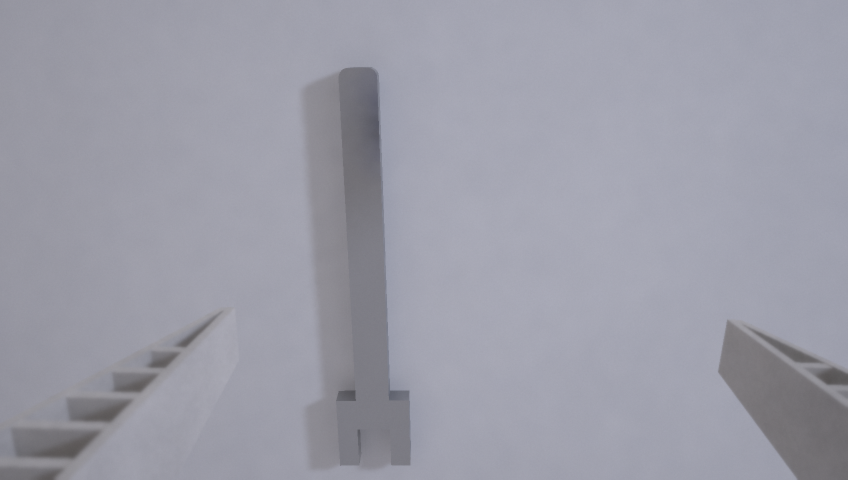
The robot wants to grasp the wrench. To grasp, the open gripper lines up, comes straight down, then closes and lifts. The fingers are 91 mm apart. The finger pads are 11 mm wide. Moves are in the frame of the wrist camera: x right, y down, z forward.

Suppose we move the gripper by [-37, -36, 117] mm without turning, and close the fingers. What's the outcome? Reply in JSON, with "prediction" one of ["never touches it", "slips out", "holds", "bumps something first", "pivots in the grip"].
{"prediction": "never touches it"}

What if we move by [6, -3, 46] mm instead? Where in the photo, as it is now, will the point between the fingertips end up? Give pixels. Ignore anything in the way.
[485, 299]

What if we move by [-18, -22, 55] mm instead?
[394, 227]
